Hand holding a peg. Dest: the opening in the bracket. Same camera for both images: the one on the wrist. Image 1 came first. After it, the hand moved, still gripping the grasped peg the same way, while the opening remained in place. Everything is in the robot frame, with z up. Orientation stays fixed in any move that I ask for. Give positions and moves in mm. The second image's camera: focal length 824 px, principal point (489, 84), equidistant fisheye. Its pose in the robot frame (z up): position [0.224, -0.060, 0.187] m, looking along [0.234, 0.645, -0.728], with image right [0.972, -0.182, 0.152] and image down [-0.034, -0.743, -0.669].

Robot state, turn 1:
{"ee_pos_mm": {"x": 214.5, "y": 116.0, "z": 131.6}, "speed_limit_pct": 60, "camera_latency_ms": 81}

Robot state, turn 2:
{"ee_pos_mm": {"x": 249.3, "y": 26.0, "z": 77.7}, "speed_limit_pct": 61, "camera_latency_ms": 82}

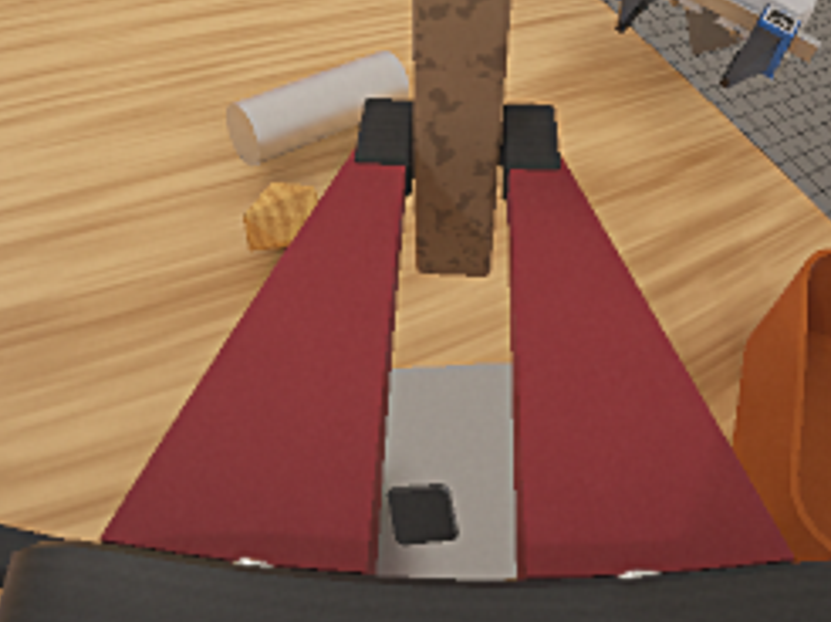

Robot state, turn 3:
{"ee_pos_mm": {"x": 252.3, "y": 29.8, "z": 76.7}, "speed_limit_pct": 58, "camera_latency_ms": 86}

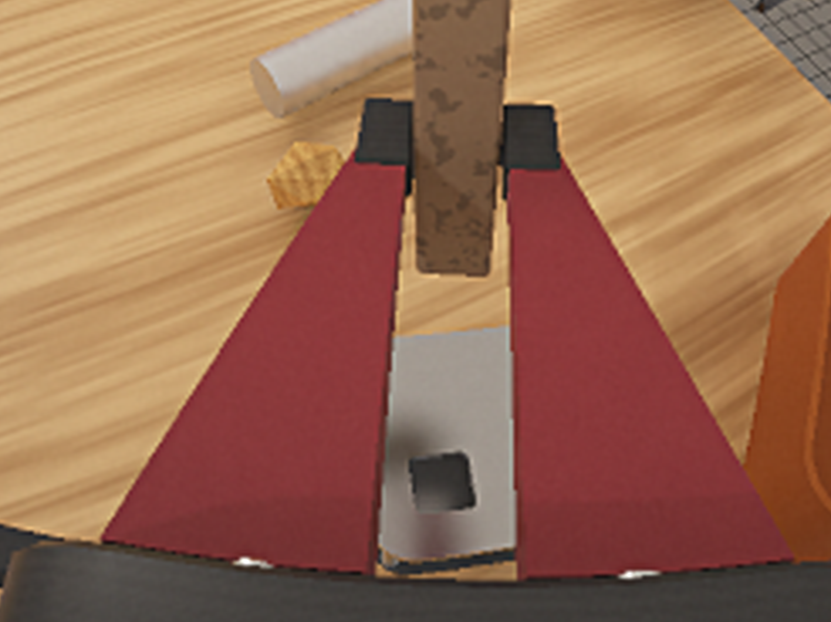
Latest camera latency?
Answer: 86 ms

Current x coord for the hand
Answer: 252.3 mm
